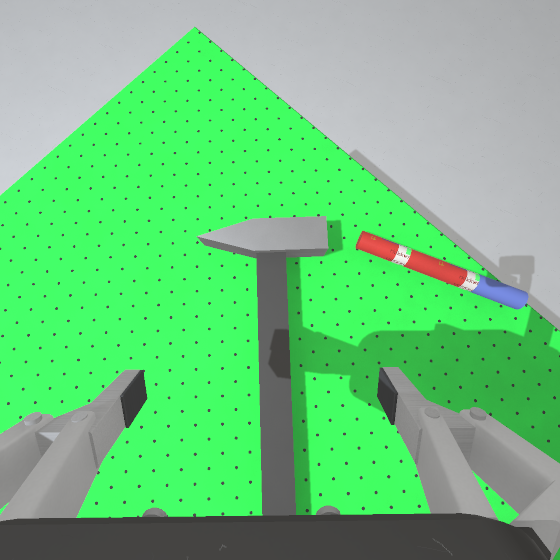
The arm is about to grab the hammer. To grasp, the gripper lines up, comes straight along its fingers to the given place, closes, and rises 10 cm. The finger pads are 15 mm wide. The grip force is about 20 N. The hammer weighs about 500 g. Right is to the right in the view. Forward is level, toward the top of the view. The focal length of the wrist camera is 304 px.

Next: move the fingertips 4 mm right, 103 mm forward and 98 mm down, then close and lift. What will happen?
A finger hits the hammer on the way in.

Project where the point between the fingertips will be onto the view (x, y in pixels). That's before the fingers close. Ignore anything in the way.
(275, 229)
